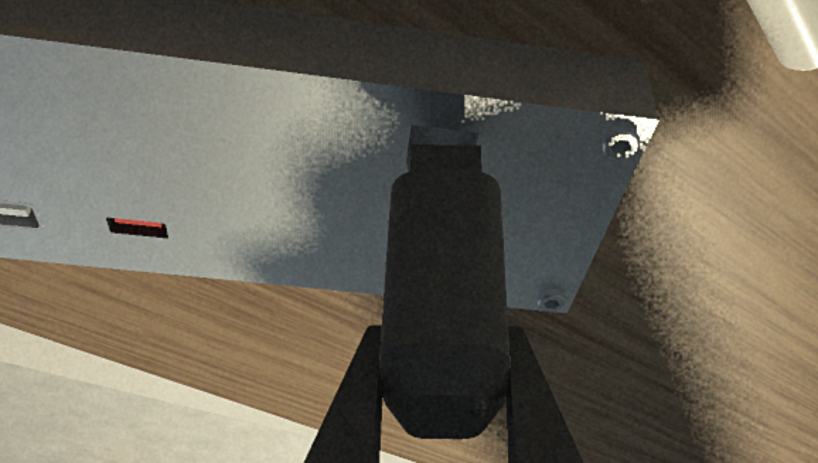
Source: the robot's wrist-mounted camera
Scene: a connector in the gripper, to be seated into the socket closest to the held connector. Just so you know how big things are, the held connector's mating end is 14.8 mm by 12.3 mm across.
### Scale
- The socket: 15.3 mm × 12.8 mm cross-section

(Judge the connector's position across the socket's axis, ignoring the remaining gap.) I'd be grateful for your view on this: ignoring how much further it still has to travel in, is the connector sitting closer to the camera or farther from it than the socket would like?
closer
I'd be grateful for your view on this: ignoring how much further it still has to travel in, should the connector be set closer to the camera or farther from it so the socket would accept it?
farther
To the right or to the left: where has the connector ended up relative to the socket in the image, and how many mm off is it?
To the right, 1.3 mm
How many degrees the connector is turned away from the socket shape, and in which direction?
8.4° counterclockwise
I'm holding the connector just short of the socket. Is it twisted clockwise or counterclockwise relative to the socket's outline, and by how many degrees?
Counterclockwise, 8.4 degrees.
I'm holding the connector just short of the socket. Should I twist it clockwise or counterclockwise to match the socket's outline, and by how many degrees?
Clockwise, 8.4 degrees.
